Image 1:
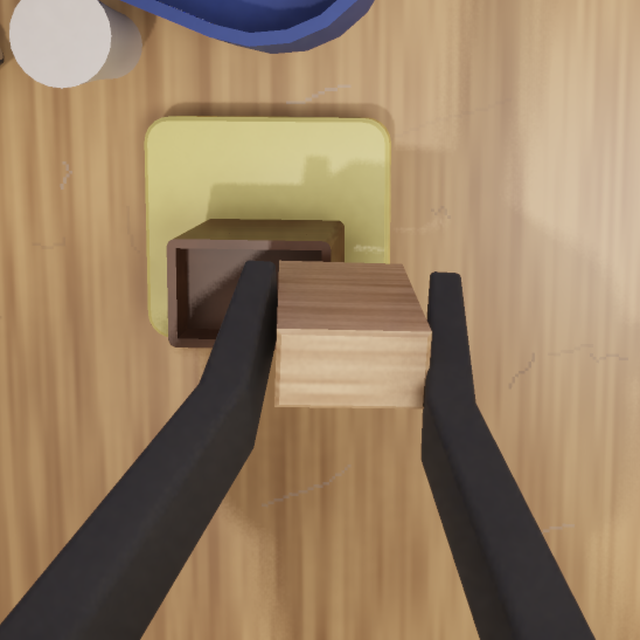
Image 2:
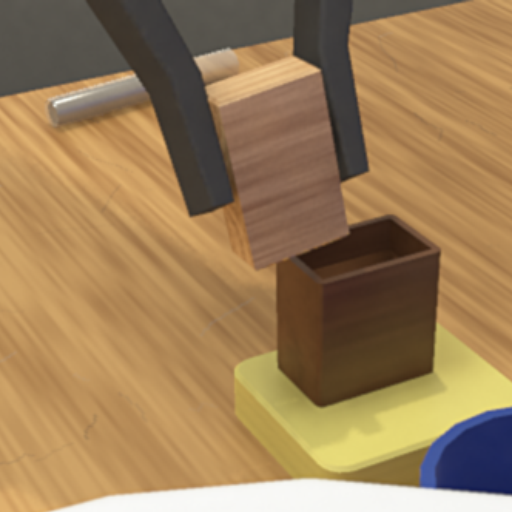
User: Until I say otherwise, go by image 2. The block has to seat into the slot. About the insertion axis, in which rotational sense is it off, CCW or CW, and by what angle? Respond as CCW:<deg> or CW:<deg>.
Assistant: CW:2.5

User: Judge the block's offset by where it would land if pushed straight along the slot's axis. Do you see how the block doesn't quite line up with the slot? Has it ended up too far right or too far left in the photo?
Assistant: It's ended up too far left.

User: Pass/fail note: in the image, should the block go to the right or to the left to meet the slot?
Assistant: To the right

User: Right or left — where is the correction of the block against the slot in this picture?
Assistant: Right

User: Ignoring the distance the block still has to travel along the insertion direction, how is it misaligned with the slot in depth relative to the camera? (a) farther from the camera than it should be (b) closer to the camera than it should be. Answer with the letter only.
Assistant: b

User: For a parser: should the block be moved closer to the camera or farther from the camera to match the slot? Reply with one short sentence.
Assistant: It should be moved farther from the camera.

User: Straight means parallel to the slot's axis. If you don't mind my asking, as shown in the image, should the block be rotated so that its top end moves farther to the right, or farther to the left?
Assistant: Its top end should move 10.0° farther to the right.

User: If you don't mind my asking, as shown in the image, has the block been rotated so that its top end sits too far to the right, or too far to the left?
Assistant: Its top end sits 10.0° too far to the left.
